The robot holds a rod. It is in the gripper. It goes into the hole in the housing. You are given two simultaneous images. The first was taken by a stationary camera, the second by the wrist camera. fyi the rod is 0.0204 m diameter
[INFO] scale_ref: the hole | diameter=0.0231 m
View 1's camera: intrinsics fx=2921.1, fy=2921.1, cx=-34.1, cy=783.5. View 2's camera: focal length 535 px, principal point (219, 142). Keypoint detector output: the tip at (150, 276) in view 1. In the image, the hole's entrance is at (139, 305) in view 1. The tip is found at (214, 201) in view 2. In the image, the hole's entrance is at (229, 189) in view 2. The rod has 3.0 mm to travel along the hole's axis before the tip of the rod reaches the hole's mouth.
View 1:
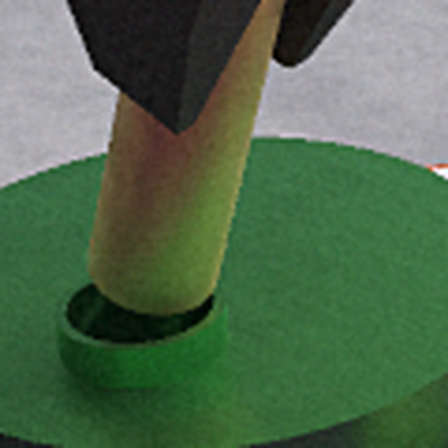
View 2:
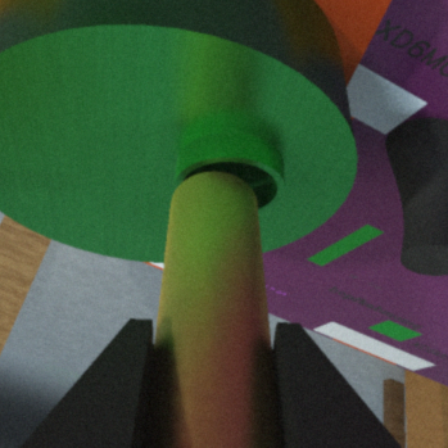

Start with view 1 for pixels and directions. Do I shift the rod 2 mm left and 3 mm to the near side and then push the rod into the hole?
No. Tilt the rod's rear end 13 degrees left and 16 degrees to the far side, pivoting on its tip. Then make that move, and guide it straight in.

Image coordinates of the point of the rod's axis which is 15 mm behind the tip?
(165, 205)

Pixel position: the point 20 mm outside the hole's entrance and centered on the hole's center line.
(128, 188)

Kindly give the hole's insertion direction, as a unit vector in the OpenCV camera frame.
[0.12, 0.78, 0.62]

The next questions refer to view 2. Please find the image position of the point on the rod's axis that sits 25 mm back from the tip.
(213, 279)

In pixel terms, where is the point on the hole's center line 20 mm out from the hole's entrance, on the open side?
(228, 267)

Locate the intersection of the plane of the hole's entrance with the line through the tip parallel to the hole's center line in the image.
(214, 191)

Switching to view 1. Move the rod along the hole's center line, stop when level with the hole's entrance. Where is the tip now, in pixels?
(151, 294)
